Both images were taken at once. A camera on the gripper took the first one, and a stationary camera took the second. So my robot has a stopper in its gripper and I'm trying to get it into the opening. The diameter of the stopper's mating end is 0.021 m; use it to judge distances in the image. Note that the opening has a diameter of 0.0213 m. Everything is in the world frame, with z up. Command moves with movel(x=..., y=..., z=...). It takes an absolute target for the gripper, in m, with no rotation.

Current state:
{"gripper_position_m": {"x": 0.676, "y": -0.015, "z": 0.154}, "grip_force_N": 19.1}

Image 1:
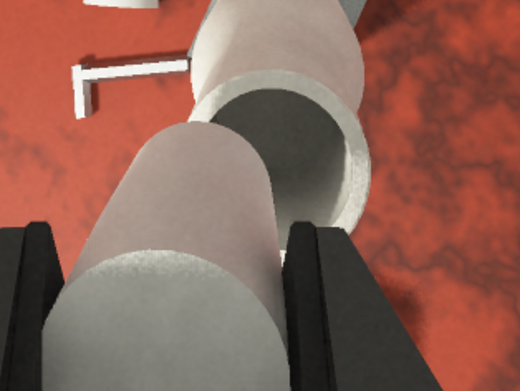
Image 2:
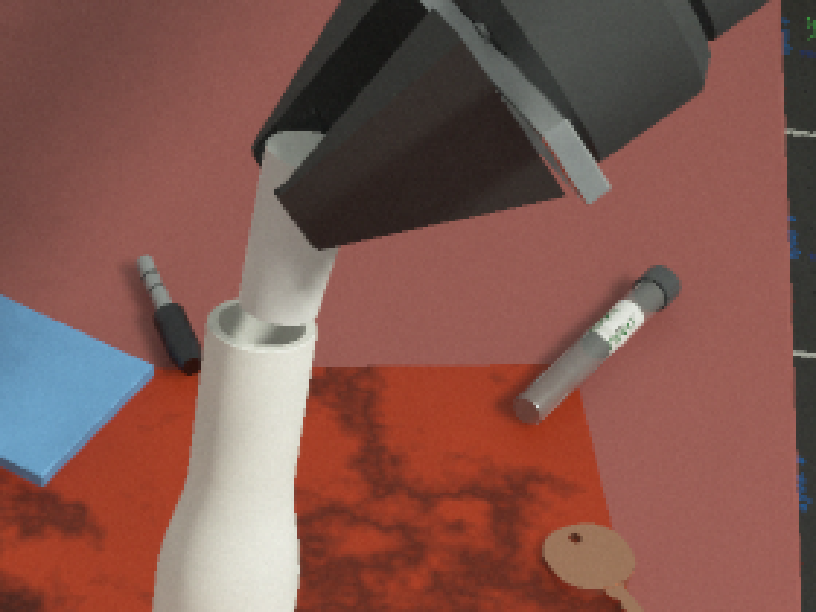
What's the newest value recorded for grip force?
19.1 N
